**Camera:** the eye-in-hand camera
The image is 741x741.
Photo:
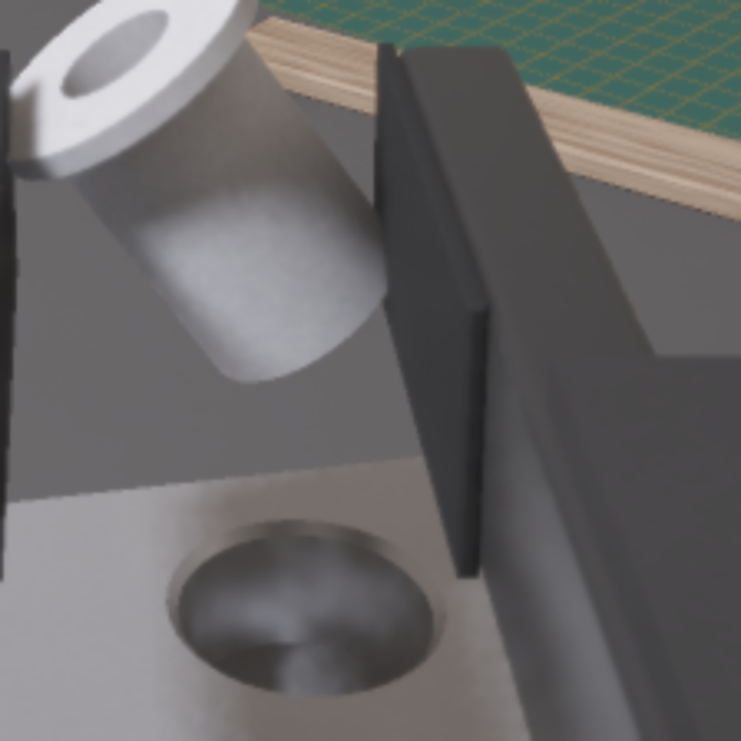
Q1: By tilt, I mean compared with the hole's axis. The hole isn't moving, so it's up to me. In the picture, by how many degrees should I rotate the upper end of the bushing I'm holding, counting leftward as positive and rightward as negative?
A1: -34°
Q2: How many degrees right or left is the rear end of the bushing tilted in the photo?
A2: 34° left.
